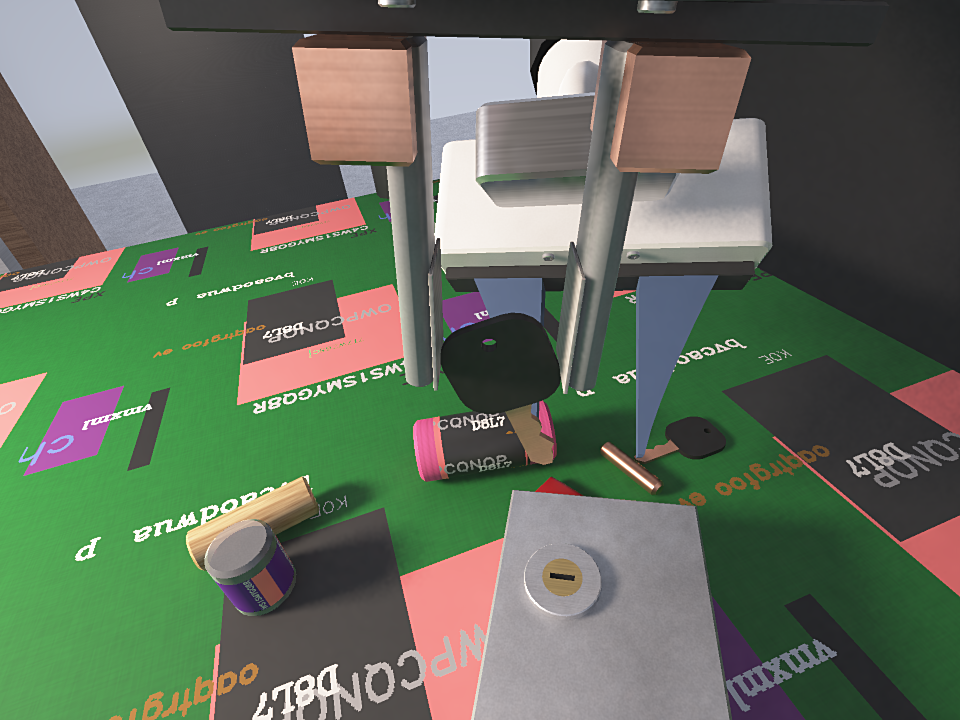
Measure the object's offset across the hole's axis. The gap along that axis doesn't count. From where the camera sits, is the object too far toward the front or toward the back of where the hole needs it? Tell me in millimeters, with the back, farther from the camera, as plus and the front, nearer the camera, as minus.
+1.1 mm
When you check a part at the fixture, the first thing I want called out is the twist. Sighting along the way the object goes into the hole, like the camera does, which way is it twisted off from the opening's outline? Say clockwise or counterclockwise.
counterclockwise
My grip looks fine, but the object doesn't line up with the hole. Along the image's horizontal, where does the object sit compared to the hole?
To the left of it.
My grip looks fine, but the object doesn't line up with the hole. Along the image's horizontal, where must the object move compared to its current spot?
To the right of it.
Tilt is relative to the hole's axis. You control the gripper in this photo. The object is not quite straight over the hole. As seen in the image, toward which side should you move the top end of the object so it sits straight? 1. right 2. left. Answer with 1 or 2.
1
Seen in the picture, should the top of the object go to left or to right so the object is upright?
right
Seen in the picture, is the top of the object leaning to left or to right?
left
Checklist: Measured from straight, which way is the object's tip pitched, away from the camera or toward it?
The tip is pitched 2° away from the camera.
